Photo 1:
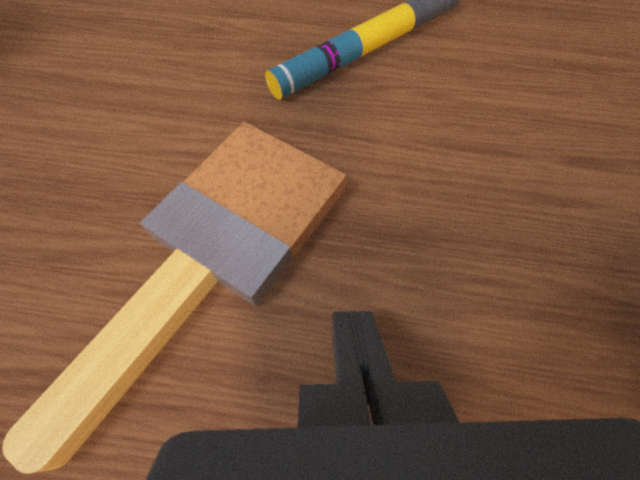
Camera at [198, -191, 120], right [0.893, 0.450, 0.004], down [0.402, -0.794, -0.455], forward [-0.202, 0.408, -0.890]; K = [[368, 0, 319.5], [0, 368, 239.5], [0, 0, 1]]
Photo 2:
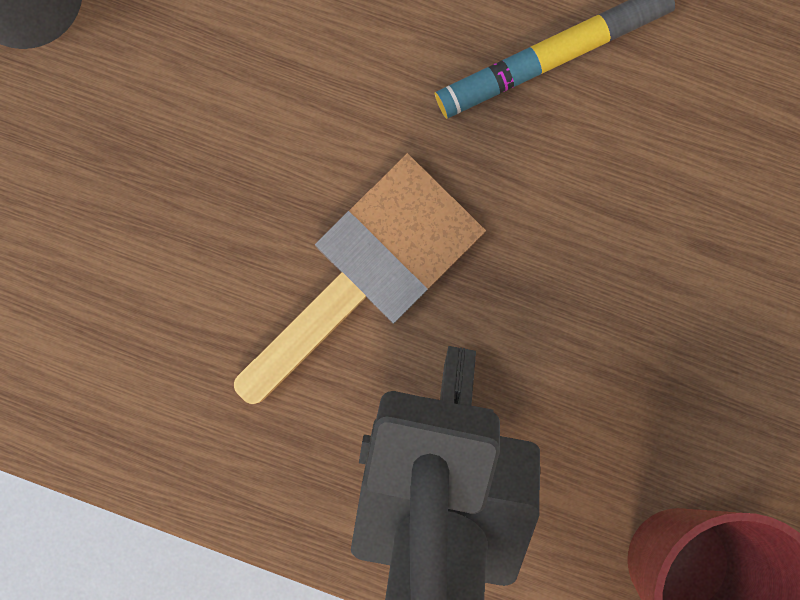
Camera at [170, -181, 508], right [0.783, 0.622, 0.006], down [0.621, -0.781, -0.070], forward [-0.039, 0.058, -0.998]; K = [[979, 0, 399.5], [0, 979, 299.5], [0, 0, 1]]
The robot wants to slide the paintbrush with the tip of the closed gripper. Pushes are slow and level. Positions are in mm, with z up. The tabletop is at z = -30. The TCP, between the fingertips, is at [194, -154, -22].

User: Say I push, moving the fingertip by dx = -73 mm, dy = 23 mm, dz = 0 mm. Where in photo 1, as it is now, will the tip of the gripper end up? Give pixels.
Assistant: [225, 210]

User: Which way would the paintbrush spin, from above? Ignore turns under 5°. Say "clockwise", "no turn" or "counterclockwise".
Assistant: counterclockwise

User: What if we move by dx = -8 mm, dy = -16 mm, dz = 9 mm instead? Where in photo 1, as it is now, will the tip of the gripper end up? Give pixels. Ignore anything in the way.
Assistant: [314, 352]

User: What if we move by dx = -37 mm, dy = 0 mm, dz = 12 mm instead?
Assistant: [266, 276]

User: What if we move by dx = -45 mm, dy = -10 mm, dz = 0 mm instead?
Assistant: [238, 300]
